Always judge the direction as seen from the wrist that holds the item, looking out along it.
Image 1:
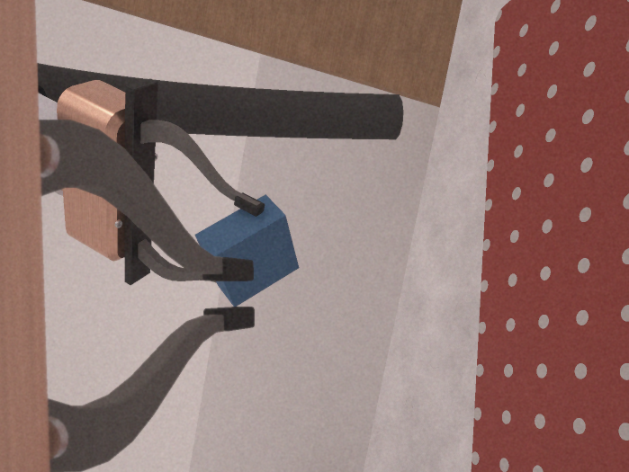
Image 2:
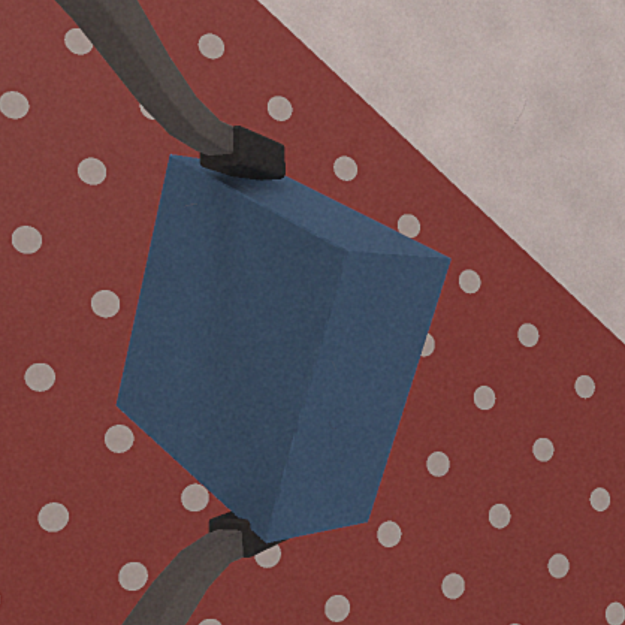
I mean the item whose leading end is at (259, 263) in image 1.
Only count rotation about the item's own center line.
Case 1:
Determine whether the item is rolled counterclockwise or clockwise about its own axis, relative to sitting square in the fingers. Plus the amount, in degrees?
Clockwise, 24 degrees
